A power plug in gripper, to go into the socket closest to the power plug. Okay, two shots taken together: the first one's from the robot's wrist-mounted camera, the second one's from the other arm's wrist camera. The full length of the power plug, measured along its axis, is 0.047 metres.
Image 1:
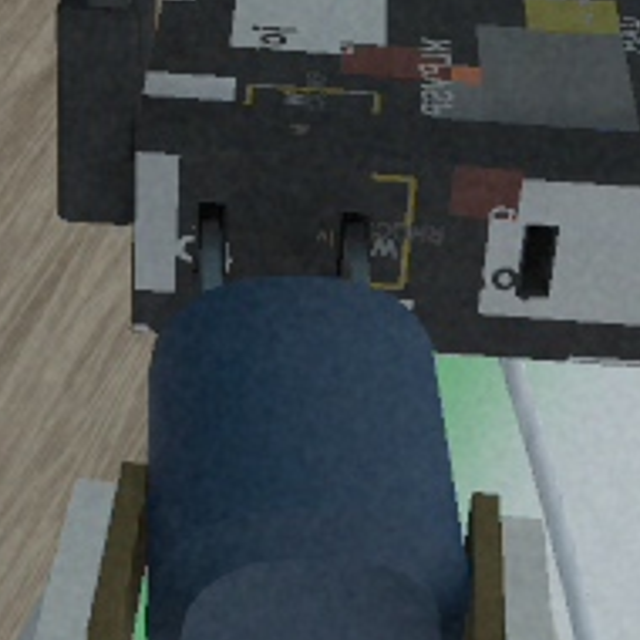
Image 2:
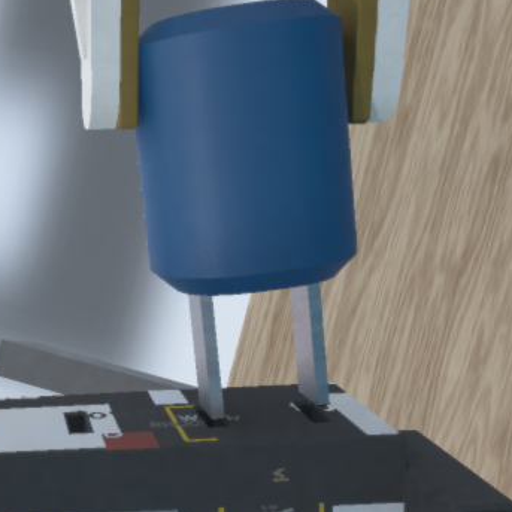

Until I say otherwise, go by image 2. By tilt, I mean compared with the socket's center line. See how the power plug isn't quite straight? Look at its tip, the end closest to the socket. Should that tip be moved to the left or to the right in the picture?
Left

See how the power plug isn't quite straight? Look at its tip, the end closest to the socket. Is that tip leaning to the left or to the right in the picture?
Right
